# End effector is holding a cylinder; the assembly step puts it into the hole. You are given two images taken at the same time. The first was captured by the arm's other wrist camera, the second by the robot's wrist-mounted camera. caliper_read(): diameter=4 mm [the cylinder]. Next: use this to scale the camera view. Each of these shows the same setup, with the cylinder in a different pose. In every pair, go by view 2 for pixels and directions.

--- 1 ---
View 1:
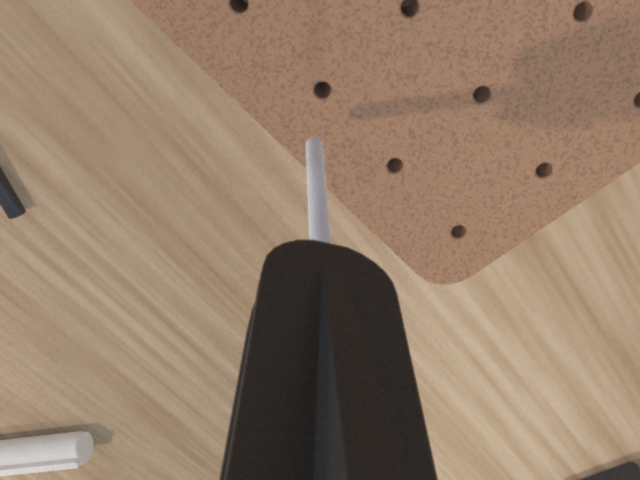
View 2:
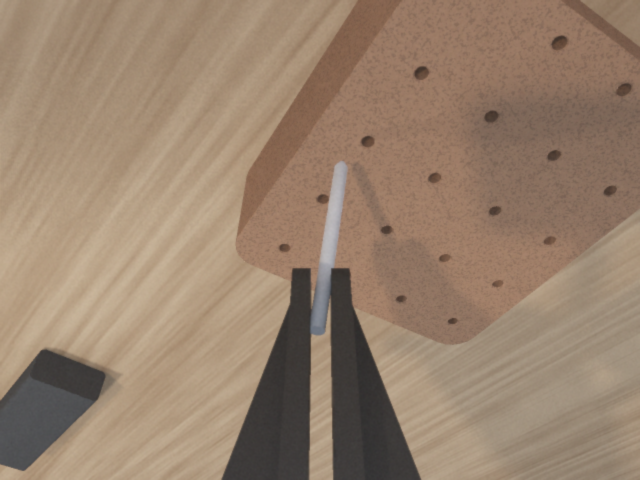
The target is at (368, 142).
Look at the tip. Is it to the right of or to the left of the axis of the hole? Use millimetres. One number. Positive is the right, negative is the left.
-8.7

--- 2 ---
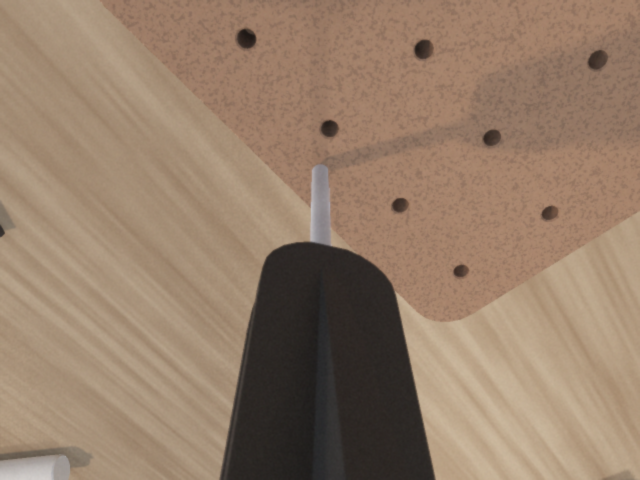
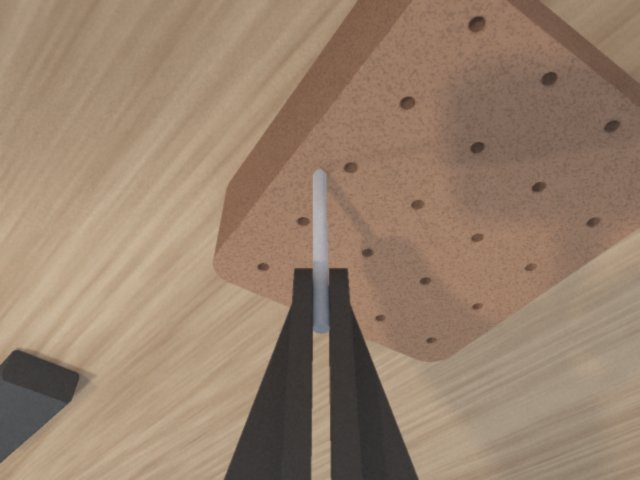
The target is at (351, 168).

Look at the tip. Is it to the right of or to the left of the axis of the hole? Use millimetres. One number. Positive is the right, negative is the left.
-9.8

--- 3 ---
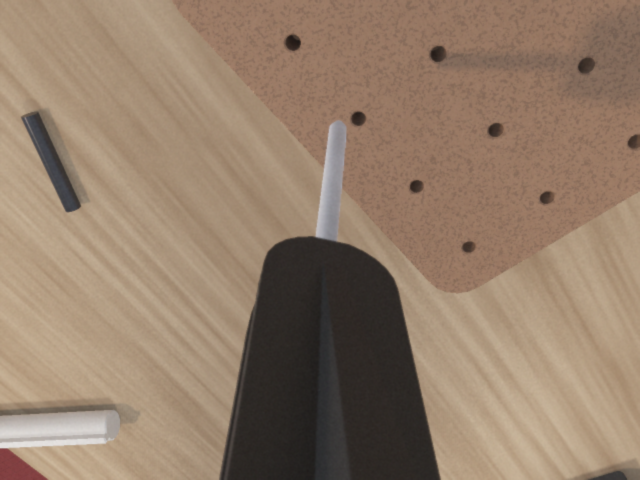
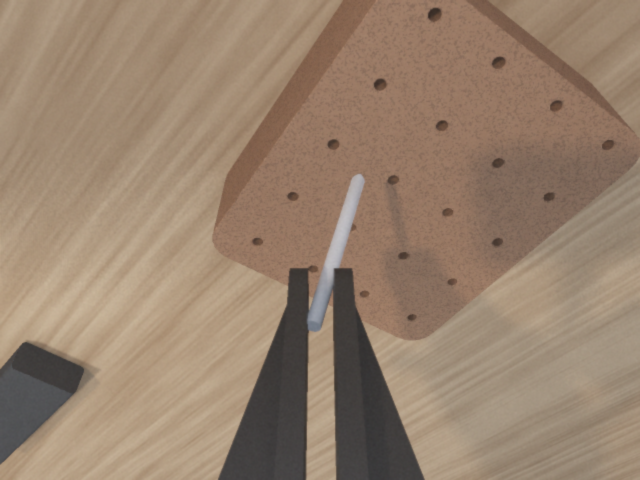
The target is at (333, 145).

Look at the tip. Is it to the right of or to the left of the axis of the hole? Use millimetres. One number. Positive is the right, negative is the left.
8.0

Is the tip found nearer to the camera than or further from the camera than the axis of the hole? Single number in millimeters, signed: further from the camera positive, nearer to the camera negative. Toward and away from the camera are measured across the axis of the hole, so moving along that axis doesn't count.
-5.8

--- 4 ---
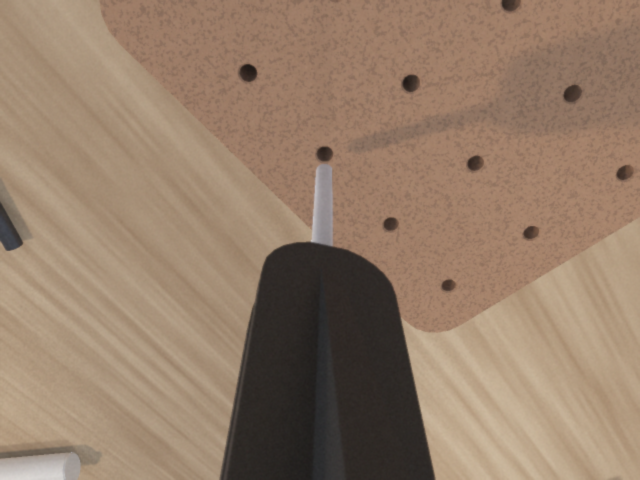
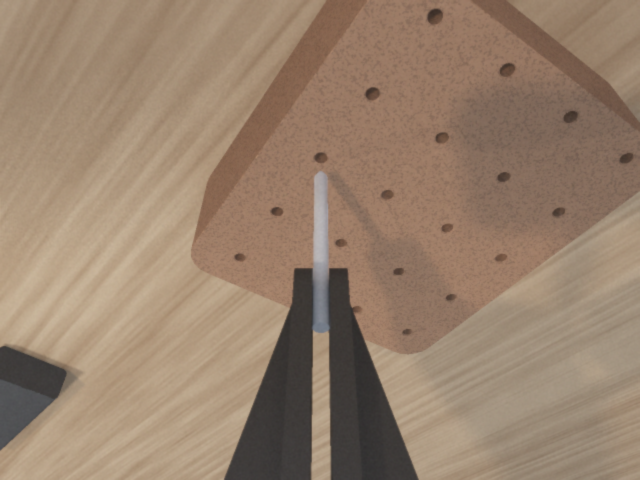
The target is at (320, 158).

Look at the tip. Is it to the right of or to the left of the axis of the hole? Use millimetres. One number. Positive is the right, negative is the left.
0.0

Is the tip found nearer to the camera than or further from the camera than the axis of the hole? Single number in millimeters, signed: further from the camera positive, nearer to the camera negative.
0.0
